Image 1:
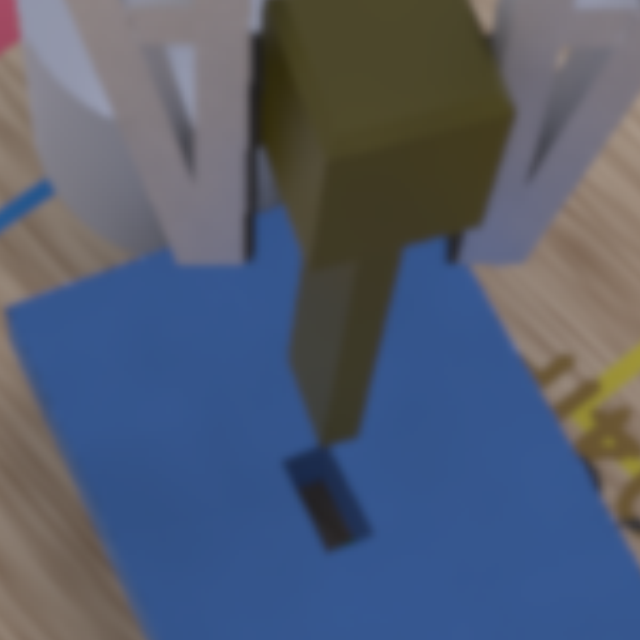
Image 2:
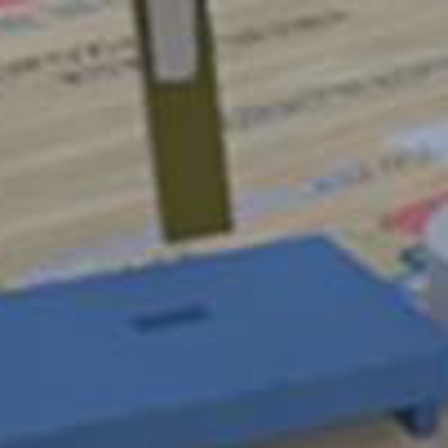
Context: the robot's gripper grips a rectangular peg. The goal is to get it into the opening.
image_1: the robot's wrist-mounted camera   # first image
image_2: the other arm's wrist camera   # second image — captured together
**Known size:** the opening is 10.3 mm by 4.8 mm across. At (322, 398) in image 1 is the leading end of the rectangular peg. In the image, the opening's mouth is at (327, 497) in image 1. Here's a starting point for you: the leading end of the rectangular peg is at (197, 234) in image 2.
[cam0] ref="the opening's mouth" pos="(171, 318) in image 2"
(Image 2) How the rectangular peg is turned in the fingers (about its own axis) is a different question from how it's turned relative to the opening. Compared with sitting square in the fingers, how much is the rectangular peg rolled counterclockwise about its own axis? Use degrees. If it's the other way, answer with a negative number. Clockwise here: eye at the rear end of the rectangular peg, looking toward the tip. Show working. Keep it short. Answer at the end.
Across its tip, its midline runs from (163, 241) to (231, 227)
Square in the fingers, that would run from (162, 237) to (232, 231)
So it's rolled about 18° counterclockwise
Answer: 18

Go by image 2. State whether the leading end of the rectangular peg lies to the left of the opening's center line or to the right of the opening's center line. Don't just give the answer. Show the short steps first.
Tip at (197, 234), opening at (171, 318)
Gap along the axis ≈ 11.3 mm
Pushed straight in, it lands at (201, 315)
Its miss has a component of 30.0 px right
Scale that way ≈ 7.7 px/mm
Offset = 30.0 / 7.7 = 3.9 mm
Answer: right

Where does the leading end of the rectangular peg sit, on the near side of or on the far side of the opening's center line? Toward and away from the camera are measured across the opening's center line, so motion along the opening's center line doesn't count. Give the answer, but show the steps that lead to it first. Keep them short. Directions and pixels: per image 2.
Image 2: tip at (197, 234), opening at (171, 318)
Image 1: tip at (322, 398), opening at (327, 497)
Let g be the gap along the axis, d the offset away from image 2's camera, and s the offset to the right in image 2
s ≈ 3.9 mm
In image 2 it looks 10.5 mm out along the axis: 0.91 g + 0.41 d = 10.5
In image 1 it looks -1.5 mm across the axis (right is positive): -0.98 d - 0.21 s = -1.5
Solving: g = 11.2 mm, d = 0.7 mm
Answer: far side

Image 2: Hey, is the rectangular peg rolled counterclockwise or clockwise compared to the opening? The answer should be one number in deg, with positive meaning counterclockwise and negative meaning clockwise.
-6

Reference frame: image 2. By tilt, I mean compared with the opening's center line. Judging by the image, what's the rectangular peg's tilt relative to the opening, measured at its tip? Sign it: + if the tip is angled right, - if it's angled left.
4°

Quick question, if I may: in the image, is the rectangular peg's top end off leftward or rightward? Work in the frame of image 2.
It is off 4° leftward.

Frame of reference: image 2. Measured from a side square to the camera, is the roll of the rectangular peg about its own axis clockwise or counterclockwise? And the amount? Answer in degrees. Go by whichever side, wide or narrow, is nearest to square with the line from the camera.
Can't tell exactly from this view: somewhere between 4° counterclockwise and 33° counterclockwise. I'd look again from closer, or from another side.
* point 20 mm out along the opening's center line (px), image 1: (341, 385)
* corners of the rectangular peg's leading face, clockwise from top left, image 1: (286, 358), (325, 347), (358, 438), (319, 449)
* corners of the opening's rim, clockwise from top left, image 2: (128, 319), (202, 305), (215, 318), (139, 333)
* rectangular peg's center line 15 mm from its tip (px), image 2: (184, 124)
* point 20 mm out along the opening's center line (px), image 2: (163, 173)
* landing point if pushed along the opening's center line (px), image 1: (315, 460)
